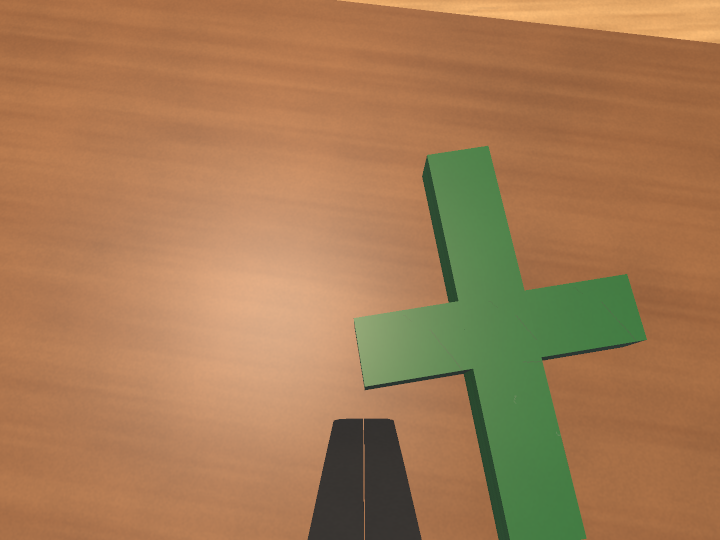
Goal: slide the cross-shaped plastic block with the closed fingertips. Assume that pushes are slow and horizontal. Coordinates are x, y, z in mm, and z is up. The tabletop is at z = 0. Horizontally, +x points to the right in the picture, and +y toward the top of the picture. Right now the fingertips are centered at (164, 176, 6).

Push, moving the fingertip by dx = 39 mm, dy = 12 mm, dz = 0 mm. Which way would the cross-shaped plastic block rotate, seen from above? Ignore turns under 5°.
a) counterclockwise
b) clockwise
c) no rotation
a
